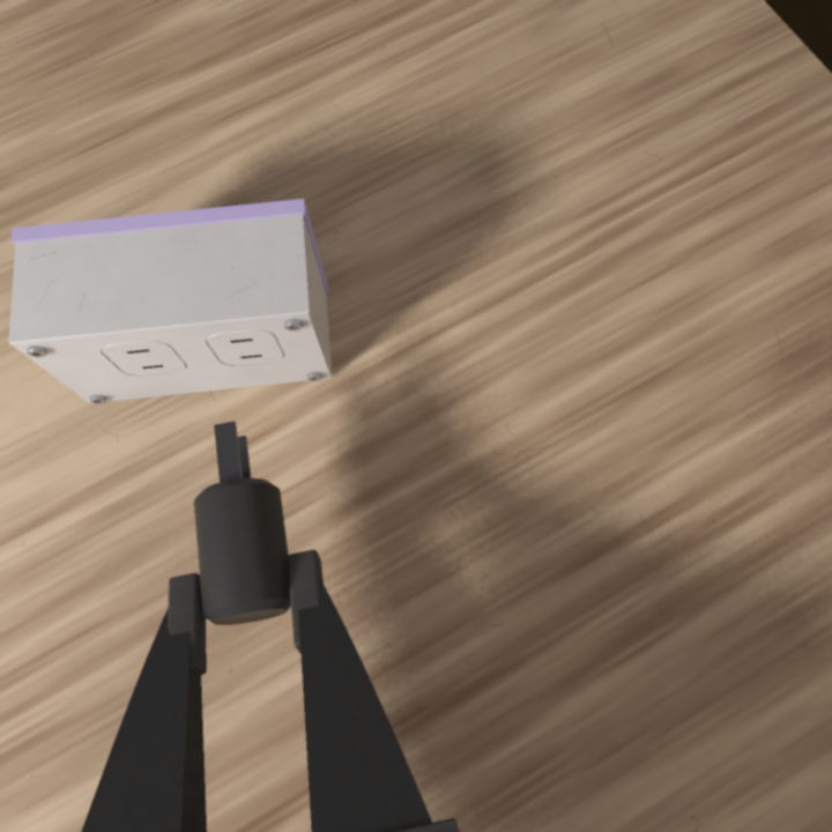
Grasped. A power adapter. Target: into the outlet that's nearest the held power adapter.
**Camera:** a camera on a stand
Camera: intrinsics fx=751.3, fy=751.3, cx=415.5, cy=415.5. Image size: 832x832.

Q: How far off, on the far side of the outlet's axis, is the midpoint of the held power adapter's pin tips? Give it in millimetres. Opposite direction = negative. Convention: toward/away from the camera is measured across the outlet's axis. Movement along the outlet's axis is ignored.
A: 1.2

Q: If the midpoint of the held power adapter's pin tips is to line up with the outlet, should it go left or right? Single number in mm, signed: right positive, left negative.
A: 5.6

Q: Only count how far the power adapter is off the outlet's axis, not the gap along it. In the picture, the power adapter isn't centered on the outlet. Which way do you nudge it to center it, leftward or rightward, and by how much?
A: Rightward, 5.6 mm

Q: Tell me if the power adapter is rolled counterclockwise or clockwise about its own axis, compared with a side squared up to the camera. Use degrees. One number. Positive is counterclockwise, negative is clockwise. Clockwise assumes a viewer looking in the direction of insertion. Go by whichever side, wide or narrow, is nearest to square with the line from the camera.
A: 13.0

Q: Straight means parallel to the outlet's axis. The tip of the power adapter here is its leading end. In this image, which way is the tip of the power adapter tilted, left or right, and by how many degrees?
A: Left, 4.0 degrees

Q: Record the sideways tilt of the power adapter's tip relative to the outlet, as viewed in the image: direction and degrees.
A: Left, 4.0°

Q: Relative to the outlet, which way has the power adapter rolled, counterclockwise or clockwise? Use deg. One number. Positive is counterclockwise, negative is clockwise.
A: 0.7

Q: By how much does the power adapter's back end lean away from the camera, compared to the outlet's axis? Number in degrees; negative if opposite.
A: -4.2

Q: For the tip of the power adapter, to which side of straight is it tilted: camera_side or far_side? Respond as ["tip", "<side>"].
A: ["tip", "far_side"]
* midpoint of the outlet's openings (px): (246, 348)
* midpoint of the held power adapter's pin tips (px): (230, 430)
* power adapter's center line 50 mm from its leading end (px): (248, 594)
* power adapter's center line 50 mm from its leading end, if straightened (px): (235, 598)
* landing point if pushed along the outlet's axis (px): (228, 350)
